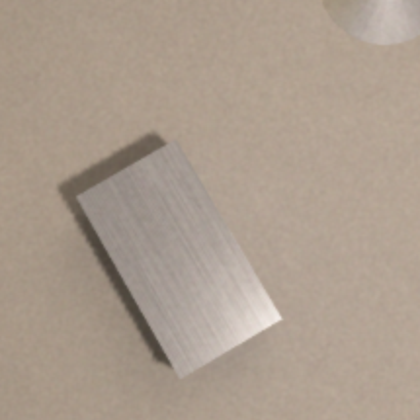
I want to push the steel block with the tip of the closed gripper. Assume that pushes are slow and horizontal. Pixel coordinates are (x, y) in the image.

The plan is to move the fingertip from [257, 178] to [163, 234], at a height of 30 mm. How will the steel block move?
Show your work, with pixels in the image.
In the image, it goes mostly left.
The center of mass is at [179, 259].
The push's line passes above the center of mass.
Pushing left, above the center of mass, turns it counterclockwise.
Answer: It slides, and turns counterclockwise by about 15° (seen from above).
